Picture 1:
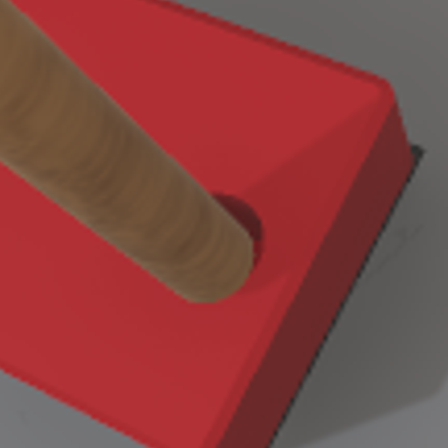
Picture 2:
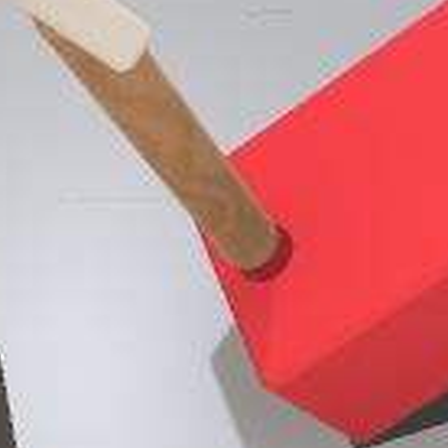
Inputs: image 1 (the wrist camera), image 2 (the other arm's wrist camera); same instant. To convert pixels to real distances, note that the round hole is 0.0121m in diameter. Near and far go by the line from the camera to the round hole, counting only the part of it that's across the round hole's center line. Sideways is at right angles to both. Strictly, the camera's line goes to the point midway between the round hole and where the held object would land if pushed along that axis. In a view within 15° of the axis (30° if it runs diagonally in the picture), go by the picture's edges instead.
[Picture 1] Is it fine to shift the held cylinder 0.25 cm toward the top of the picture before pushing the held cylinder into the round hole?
Not yet. Swing the held cylinder's rear end 8.0° right and 9.2° toward the bottom of the picture, pivoting on its leading end. Then make that move, and push it straight in.
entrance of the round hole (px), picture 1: (214, 241)
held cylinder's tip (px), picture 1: (208, 259)
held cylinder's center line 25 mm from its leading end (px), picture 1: (128, 190)
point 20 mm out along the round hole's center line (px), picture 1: (177, 213)
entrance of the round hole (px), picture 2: (265, 253)
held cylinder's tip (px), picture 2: (250, 242)
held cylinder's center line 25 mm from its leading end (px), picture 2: (203, 181)
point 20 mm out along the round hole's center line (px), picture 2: (208, 211)
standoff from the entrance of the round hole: 0.25 cm
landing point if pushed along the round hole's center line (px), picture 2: (257, 247)
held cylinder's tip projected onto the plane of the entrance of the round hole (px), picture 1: (213, 262)

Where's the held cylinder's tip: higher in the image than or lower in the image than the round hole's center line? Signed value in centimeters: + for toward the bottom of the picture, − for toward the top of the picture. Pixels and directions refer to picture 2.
0.00
